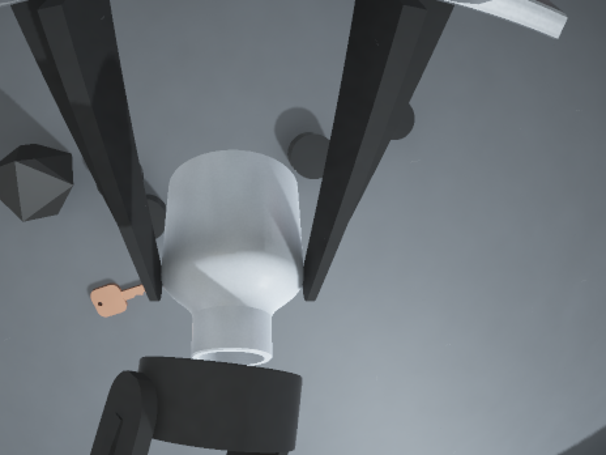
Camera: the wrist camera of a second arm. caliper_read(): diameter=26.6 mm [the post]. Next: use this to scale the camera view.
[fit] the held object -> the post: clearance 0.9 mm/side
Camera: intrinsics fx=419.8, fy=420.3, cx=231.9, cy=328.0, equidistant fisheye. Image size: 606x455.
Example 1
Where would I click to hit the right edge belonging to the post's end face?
(270,359)
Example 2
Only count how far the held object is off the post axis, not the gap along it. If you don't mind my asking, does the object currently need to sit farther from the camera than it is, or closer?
farther
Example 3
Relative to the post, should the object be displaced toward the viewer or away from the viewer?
Away from the viewer
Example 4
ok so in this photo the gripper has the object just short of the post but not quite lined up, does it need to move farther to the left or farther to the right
farther to the right
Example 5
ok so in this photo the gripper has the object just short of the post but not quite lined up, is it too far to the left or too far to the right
too far to the left
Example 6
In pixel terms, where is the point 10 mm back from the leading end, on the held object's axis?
(215,419)
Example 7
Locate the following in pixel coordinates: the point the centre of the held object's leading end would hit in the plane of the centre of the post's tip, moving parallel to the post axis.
(222,303)
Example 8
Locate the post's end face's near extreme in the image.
(232,349)
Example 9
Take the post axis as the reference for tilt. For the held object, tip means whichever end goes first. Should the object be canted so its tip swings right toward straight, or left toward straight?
Left
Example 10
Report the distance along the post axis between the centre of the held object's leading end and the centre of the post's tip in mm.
13.6 mm
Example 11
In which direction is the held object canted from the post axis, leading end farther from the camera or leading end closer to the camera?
Closer
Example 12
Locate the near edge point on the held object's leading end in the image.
(218,361)
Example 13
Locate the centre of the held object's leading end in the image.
(221,368)
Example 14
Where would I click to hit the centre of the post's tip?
(231,358)
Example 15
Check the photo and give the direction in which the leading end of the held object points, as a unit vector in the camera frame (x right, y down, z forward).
[0.11, -0.98, 0.17]
